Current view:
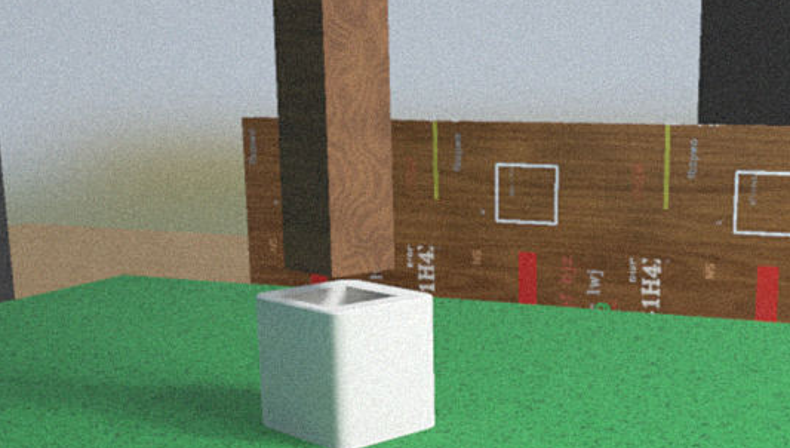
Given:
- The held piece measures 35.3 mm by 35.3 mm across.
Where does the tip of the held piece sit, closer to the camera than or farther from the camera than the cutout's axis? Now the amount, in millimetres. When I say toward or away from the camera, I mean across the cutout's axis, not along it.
Hard to tell from this view: probably between 5.0 mm closer and 11.0 mm farther. A closer look or another angle would help.

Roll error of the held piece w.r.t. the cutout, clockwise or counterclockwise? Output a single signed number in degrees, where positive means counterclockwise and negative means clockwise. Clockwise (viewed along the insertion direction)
0

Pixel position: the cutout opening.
[338, 296]

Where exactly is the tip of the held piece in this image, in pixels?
[339, 268]

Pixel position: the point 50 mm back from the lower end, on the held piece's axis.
[335, 157]

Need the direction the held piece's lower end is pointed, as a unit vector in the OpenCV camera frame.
[-0.01, 0.97, 0.23]

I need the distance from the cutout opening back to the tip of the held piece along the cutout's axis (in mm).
12.4 mm

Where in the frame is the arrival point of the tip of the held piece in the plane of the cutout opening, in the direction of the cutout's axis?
[340, 295]

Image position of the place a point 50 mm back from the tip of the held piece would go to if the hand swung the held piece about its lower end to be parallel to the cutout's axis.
[335, 157]
